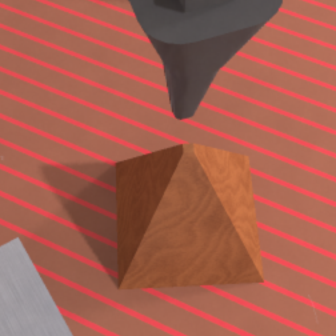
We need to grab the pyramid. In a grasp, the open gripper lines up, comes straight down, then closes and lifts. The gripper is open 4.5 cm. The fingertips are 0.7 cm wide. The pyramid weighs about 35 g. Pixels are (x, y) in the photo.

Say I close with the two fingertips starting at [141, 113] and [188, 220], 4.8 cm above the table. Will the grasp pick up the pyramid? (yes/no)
no
